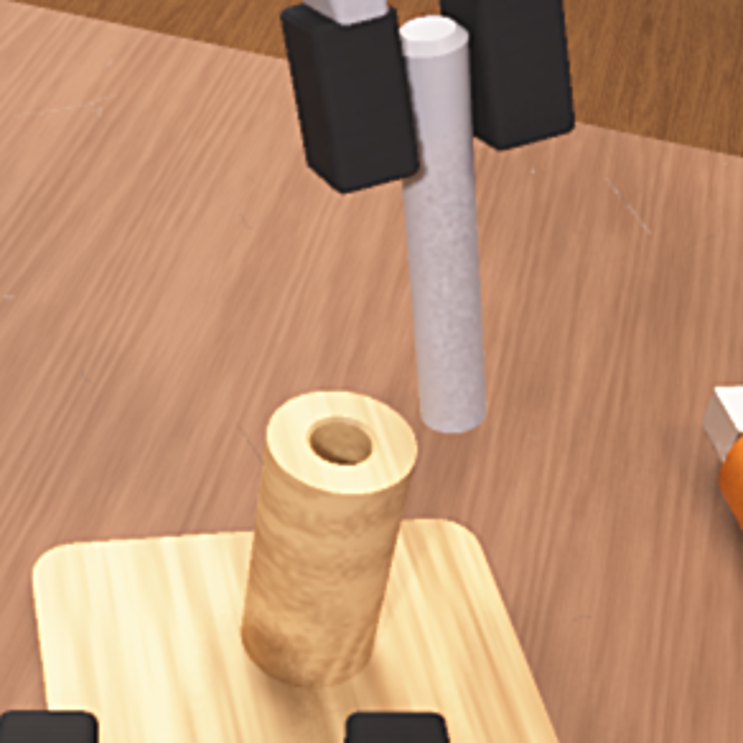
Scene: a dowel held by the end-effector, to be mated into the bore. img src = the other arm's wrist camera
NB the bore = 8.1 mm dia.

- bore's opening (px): (342, 440)
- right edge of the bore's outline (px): (373, 447)
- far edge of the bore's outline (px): (347, 420)
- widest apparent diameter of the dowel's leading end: 46 px
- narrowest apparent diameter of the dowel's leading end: 28 px
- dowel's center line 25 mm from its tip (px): (442, 243)
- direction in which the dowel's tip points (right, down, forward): [0.16, 0.76, 0.63]
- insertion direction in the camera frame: [-0.07, 0.72, 0.69]
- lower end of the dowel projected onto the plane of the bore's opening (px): (442, 470)

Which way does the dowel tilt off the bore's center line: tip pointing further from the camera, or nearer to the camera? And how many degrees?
1 degree nearer

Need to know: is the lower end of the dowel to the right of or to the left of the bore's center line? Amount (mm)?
13 mm right

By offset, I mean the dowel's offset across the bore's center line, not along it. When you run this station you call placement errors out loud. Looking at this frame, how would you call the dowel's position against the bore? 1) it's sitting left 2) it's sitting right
2

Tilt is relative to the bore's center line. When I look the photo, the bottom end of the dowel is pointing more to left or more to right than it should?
right

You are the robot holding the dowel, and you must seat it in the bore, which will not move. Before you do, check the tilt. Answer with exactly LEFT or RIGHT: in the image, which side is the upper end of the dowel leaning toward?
LEFT

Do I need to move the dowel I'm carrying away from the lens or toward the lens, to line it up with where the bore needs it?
I need to move it away from the lens.

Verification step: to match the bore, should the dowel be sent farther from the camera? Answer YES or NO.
YES
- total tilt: 13 degrees
